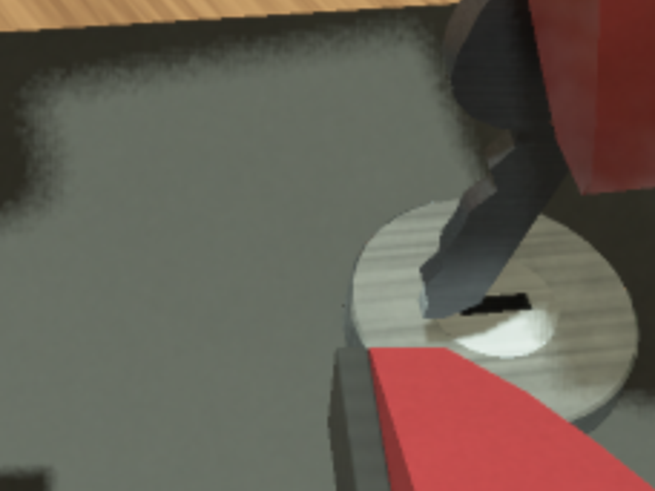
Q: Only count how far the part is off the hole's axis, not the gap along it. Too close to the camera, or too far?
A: Too close.
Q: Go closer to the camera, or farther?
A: Farther.
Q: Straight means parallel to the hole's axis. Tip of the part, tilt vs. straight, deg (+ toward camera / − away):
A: -4°
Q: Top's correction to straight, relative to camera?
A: 4° away from the camera.
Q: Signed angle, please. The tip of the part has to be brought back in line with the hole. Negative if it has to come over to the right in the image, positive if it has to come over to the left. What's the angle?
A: -10°
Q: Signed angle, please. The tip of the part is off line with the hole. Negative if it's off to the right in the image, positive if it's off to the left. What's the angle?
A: 10°
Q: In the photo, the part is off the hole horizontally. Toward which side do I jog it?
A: The right side
